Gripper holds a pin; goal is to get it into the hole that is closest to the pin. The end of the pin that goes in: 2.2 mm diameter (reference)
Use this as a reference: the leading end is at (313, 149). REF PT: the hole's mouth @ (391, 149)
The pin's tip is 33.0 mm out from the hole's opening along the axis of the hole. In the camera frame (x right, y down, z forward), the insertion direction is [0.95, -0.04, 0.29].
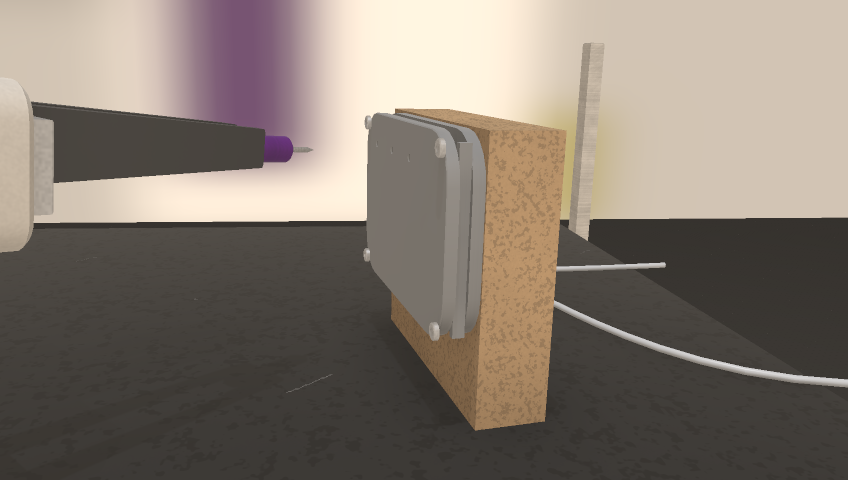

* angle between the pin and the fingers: 0 degrees
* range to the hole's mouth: 30.2 cm
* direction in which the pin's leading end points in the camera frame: [0.63, -0.08, 0.77]
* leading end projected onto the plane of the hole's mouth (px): (390, 149)
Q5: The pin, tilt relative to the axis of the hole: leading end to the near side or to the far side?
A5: far side
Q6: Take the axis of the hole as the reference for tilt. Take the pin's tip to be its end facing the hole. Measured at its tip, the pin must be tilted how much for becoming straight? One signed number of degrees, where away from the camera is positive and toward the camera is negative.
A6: -33°
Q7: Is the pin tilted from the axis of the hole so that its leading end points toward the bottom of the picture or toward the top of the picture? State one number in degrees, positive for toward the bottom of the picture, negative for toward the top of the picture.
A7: 1
